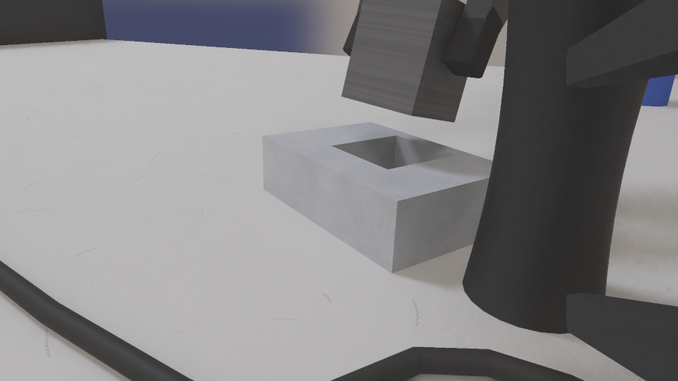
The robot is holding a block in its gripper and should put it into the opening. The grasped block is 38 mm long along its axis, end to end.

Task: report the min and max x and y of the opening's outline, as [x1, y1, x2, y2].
[330, 135, 456, 169]
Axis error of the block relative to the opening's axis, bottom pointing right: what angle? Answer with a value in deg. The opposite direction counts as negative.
-10
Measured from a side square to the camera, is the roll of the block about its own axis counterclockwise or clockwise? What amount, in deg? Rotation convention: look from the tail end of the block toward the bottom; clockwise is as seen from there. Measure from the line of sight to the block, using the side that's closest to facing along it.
Clockwise, 33°
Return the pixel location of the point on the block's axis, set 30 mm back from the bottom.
(420, 23)
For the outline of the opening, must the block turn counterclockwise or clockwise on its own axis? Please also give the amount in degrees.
Clockwise, 13°
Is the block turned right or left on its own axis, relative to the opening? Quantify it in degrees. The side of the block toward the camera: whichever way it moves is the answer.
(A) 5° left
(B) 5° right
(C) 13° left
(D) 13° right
D
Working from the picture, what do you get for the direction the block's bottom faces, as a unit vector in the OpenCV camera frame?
[-0.22, 0.95, 0.23]
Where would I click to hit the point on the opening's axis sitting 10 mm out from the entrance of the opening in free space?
(394, 123)
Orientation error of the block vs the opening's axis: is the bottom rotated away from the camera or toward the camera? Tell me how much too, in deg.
Toward, 8°
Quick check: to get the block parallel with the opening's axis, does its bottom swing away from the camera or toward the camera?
Away
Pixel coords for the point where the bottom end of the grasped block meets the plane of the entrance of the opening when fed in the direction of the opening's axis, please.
(395, 149)
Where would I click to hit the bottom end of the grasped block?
(398, 109)
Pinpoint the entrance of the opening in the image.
(392, 150)
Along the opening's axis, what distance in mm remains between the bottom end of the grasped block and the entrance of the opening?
14.5 mm
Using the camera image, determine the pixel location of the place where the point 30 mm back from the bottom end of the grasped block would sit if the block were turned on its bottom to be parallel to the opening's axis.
(405, 20)
